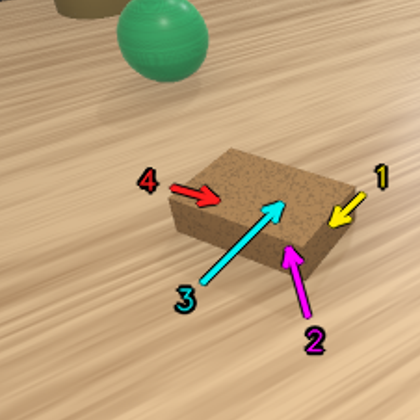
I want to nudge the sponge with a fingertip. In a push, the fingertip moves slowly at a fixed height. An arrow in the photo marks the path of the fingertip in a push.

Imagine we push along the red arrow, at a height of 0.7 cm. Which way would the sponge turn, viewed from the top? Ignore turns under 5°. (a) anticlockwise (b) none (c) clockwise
b
